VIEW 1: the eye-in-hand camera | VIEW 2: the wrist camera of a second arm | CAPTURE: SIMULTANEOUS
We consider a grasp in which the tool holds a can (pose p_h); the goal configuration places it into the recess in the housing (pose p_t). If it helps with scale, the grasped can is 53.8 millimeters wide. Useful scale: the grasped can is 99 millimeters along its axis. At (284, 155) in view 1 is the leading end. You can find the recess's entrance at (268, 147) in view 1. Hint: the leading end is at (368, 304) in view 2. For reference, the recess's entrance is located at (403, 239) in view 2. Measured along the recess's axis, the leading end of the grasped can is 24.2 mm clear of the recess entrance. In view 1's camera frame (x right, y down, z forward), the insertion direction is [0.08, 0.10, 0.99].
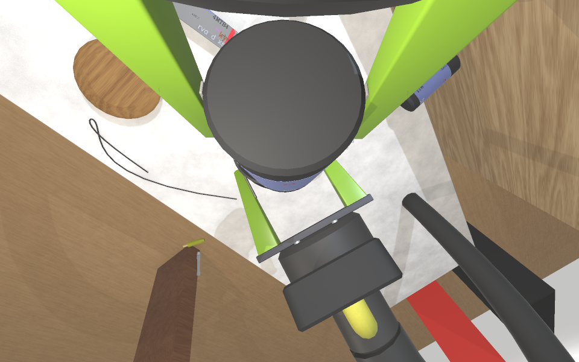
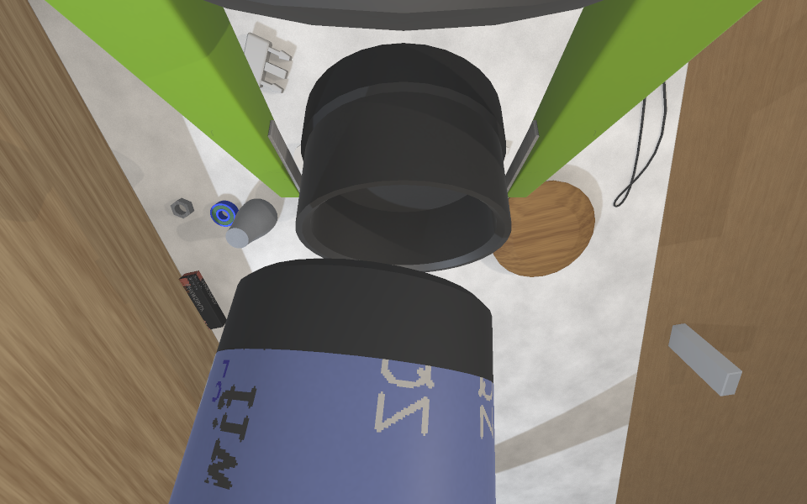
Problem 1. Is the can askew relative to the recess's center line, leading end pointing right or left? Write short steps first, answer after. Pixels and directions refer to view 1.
Leading end at (284, 155)
50 mm back along its center line: (284, 135)
If it were straight, that would be at (274, 136)
The difference has a component of 9.8 px right
At about 1.91 px/mm, that's 9.8 / 1.91 = 5.1 mm
Its rear end leans asin(5.1 / 50) = 6° that way, so its leading end points left
Answer: Left
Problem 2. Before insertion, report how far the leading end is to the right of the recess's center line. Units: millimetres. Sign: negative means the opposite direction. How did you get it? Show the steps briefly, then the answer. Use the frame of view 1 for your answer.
Leading end at (284, 155), recess at (268, 147)
Gap along the axis ≈ 24.2 mm
Pushed straight in, it lands at (287, 161)
Its miss has a component of 19.0 px right
Scale that way ≈ 1.2 px/mm
Offset = 19.0 / 1.2 = 15.8 mm
Answer: 15.8
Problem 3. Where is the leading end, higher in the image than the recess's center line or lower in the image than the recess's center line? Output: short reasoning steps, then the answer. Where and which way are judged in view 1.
Leading end at (284, 155), recess at (268, 147)
Gap along the axis ≈ 24.2 mm
Pushed straight in, it lands at (287, 161)
Its miss has a component of 14.4 px toward the bottom of the picture
Scale that way ≈ 1.19 px/mm
Offset = 14.4 / 1.19 = 12.1 mm
Answer: Lower
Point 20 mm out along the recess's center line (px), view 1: (264, 140)
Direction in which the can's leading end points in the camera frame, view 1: [-0.02, 0.10, 0.99]
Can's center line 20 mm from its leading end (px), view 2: (354, 400)
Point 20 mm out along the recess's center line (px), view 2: (403, 305)
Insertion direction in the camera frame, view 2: [0.00, -0.92, 0.38]
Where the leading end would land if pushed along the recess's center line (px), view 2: (372, 209)
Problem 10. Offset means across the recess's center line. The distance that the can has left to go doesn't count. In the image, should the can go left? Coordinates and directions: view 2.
No
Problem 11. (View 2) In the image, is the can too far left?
Yes
